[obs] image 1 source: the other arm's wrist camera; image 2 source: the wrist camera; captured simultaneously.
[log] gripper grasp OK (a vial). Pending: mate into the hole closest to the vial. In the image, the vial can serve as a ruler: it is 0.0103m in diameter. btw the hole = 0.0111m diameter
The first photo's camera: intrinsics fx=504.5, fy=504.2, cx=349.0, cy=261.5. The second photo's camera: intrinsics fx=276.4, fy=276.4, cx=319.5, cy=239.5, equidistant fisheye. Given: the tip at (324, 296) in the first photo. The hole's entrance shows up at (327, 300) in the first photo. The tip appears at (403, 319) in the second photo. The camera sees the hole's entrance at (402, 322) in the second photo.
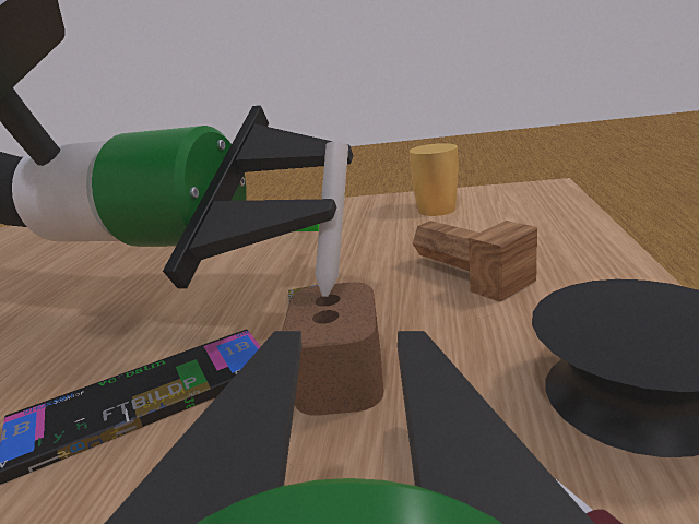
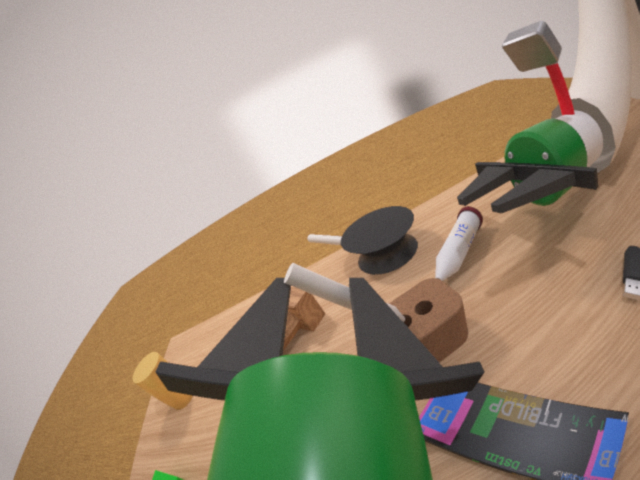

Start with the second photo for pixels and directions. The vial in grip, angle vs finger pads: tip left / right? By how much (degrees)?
right, 62°
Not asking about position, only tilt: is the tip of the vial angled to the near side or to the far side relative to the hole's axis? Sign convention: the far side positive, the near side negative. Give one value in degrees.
-3
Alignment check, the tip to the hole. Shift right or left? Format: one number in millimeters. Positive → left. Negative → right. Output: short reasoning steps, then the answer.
Tip at (403, 319), hole at (402, 322)
Gap along the axis ≈ 2.3 mm
Pushed straight in, it lands at (404, 322)
Its miss has a component of 1.7 px right
Scale that way ≈ 1.77 px/mm
Offset = 1.7 / 1.77 = 1.0 mm
Answer: 1.0
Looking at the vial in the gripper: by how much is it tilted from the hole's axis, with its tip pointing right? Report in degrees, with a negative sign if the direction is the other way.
35
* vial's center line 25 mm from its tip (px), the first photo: (329, 240)
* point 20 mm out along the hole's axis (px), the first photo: (320, 258)
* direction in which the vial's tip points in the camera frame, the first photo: [-0.07, 0.98, -0.17]
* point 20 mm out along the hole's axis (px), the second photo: (392, 299)
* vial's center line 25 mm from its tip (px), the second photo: (367, 305)
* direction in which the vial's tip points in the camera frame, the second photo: [0.88, 0.42, 0.22]
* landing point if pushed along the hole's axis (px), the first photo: (325, 301)
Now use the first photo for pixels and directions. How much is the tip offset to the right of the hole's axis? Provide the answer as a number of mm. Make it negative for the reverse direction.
-0.9
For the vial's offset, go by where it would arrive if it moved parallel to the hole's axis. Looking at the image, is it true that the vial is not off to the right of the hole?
Yes
